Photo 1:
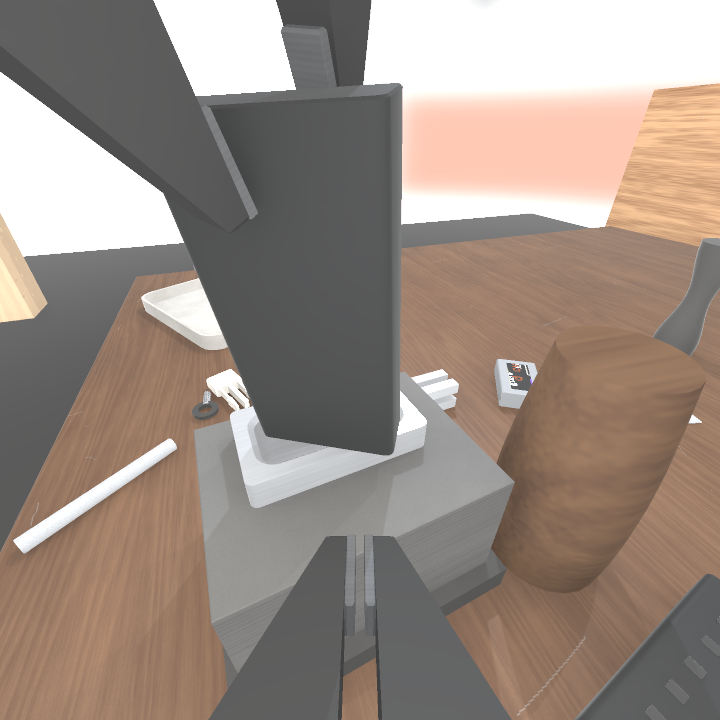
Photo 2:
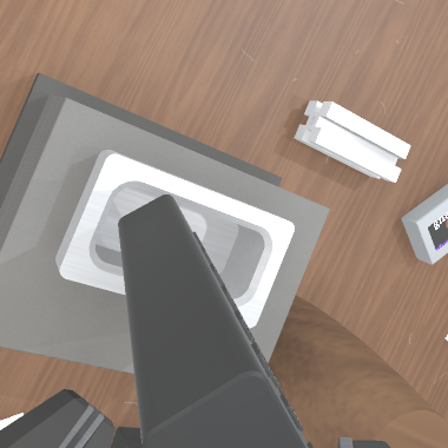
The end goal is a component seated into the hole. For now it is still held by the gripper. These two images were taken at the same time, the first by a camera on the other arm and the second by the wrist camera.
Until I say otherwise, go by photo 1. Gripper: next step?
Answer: Tilt the component's tail end 5 degrees right and 9 degrees farther from the camera, pivoting on its tip. Turn it 38 degrees counterclockwise, as seen from its tail end. Shift the component 6.6 mm farther from the camera. Then slide it straight in.
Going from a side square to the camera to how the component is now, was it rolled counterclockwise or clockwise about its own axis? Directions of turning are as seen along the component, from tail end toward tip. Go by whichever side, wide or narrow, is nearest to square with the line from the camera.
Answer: Clockwise
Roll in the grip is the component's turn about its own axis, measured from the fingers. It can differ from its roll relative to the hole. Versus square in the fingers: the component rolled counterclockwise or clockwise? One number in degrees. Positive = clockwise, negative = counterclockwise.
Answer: -26
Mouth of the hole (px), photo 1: x=327, y=418
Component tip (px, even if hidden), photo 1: x=332, y=425
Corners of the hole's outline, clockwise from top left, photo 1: x=250, y=418, x=375, y=383, x=404, y=417, x=263, y=464
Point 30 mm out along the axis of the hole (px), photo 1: x=322, y=349
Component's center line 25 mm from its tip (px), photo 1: x=322, y=376
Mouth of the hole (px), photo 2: x=187, y=247
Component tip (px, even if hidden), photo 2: x=179, y=270
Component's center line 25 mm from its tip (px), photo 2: x=193, y=306
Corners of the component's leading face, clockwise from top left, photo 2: x=116, y=221, x=169, y=192, x=237, y=314, x=190, y=342
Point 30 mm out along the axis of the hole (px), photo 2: x=225, y=279
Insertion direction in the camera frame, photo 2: [-0.43, -0.13, 0.89]
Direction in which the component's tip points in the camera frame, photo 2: [-0.27, -0.19, 0.94]
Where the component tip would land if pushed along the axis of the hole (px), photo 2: x=177, y=268
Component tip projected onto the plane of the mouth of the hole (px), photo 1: x=332, y=430
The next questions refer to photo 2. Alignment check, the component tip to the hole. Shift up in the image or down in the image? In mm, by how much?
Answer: 5.9 mm up
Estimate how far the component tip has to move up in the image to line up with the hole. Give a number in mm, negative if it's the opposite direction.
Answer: 5.9
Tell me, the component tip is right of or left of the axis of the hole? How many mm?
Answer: 3.3 mm left
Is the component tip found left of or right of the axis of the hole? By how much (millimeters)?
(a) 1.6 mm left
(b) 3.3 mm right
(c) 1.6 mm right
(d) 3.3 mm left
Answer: d
